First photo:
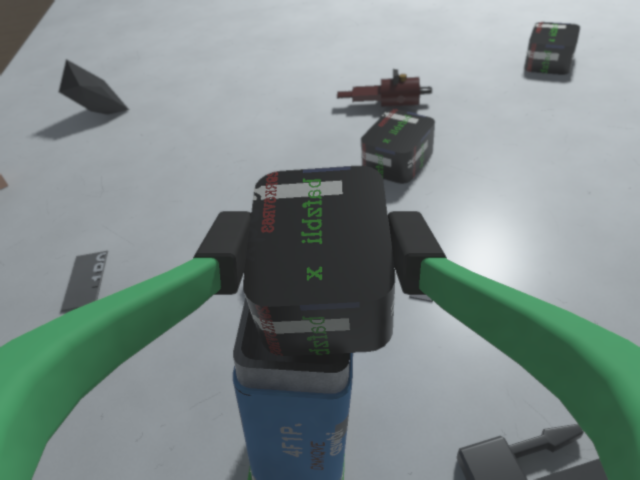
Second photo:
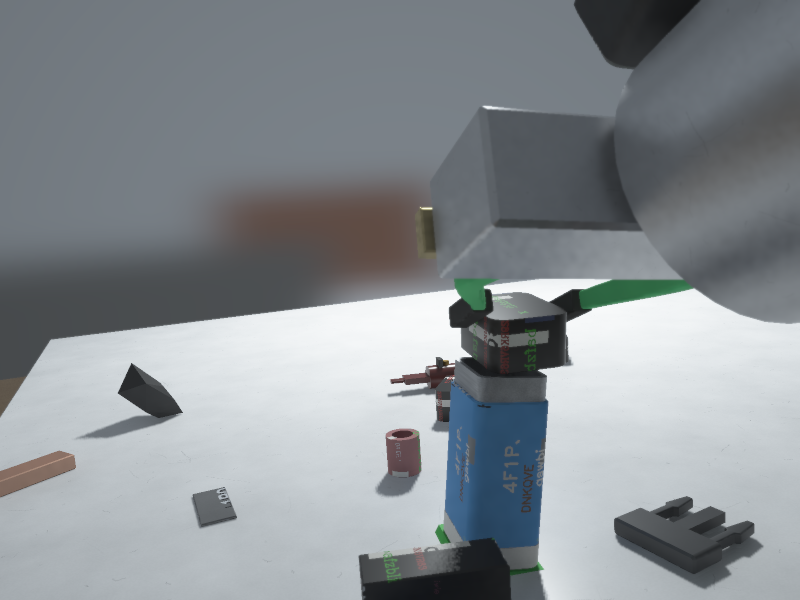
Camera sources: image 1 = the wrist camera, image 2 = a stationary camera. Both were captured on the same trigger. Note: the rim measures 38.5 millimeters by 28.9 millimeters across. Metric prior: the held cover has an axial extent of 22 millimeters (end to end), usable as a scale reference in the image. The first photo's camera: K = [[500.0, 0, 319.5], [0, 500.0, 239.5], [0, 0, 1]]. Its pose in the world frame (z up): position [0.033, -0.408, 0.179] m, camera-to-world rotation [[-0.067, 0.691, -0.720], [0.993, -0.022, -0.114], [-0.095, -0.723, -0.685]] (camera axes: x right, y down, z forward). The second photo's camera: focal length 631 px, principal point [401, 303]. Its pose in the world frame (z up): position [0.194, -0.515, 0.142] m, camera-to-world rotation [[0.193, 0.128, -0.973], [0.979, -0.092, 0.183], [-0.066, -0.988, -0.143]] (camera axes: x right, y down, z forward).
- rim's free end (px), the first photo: [297, 307]
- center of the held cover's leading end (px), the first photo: [325, 282]
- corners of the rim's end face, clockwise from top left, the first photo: [255, 252], [352, 258], [349, 374], [229, 366]
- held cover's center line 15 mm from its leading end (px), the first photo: [320, 247]
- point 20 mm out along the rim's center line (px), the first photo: [295, 254]
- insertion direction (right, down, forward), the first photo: [-0.01, 0.72, 0.69]
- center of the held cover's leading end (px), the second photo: [510, 354]
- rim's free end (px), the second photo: [498, 366]
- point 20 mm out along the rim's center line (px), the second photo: [501, 319]
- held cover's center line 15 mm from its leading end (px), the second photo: [510, 320]
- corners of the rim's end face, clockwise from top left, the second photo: [452, 357], [514, 357], [550, 377], [480, 378]
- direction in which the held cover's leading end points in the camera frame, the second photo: [0.03, 0.97, 0.24]
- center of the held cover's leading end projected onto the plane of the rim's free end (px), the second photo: [510, 363]
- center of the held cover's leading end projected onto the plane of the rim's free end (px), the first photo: [325, 292]
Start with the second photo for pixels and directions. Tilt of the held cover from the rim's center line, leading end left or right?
right
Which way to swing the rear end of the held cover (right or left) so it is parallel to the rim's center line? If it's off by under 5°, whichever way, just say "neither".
neither
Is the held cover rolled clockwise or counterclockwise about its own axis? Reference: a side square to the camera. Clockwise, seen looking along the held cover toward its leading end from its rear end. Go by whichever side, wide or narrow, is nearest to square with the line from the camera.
counterclockwise
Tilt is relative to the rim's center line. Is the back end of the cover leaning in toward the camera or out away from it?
toward
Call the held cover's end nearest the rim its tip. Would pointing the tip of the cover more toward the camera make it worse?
No
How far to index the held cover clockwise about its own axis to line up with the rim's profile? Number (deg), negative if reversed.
4
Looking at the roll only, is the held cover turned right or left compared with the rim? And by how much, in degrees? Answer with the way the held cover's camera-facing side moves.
4° right
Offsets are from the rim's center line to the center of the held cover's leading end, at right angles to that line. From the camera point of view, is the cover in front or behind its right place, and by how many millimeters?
Behind, 8.0 mm
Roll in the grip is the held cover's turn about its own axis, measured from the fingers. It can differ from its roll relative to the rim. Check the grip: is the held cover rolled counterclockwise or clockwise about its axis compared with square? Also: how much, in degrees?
0°
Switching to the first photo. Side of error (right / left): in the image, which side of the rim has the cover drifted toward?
Right
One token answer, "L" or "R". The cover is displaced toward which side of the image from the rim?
R
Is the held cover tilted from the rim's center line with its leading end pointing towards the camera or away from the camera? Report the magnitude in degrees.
5° away
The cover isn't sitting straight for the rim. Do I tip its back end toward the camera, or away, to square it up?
Away
